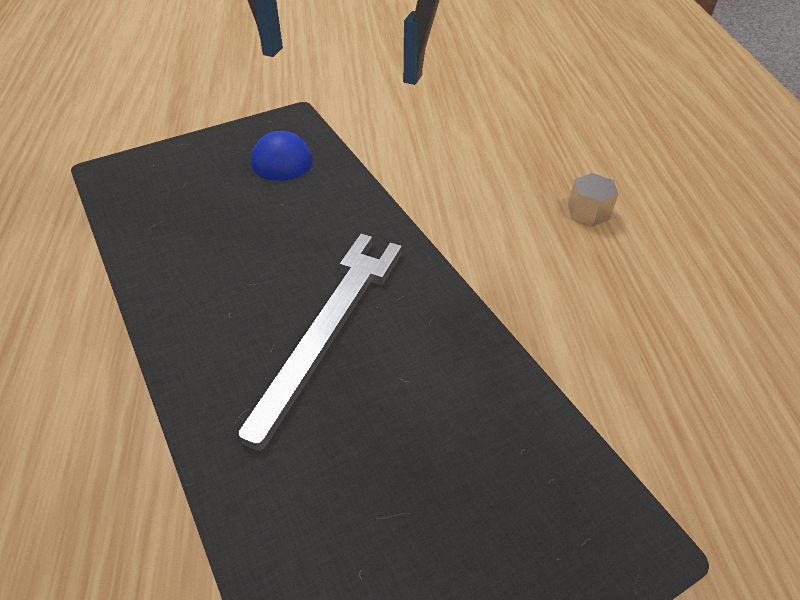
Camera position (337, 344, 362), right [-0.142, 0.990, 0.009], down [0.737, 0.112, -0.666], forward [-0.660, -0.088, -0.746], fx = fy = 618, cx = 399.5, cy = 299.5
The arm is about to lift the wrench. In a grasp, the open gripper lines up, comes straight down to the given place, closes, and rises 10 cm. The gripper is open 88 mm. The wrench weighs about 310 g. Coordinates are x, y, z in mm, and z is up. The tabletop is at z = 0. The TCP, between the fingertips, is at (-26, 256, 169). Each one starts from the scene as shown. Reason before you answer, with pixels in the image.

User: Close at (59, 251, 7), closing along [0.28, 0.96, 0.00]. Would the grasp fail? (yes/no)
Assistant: Open fingertips: (273, 309) and (378, 348)
Their height above the table: 7 mm
Way in: clear.
The fingers overlap it by 3 mm from their tips.
Width at the pads: 16 mm
Once gripped, the pads press on it head-on.
Weight: about 310 g
Center of mass: (330, 321), 10 mm horizontally from the middle of where it's gripped
The pads can hold that.
Answer: no

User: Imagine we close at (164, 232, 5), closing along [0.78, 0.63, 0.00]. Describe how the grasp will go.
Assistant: Open fingertips: (233, 403) and (286, 513)
Their height above the table: 5 mm
Way in: clear.
The fingers overlap it by 5 mm from their tips.
They only catch its edge, so the first finger pushes it aside.
Answer: A finger catches its edge, and pushes it aside.

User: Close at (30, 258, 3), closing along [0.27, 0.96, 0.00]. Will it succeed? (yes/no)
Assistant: Open fingertips: (292, 286) and (394, 321)
Their height above the table: 3 mm
Way in: clear.
The fingers overlap it by 7 mm from their tips.
Width at the pads: 16 mm
Once gripped, the pads press on it head-on.
Weight: about 310 g
Center of mass: (330, 321), 21 mm horizontally from the middle of where it's gripped
The pads can hold that.
Answer: yes

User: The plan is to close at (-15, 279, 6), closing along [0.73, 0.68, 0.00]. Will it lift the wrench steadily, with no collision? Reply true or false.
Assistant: Open fingertips: (350, 233) and (409, 296)
Their height above the table: 6 mm
Way in: clear.
The fingers overlap it by 4 mm from their tips.
Width at the pads: 48 mm
Once gripped, the pads press on it about 20° from head-on.
Weight: about 310 g
Center of mass: (330, 321), 73 mm horizontally from the middle of where it's gripped
That's more twist than the pads can resist.
Answer: false

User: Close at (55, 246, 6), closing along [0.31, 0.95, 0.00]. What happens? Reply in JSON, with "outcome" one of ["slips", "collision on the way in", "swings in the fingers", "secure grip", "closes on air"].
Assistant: Open fingertips: (269, 304) and (371, 344)
Their height above the table: 6 mm
Way in: clear.
The fingers overlap it by 4 mm from their tips.
Width at the pads: 16 mm
Once gripped, the pads press on it head-on.
Weight: about 310 g
Center of mass: (330, 321), 7 mm horizontally from the middle of where it's gripped
The pads can hold that.
Answer: {"outcome": "secure grip"}
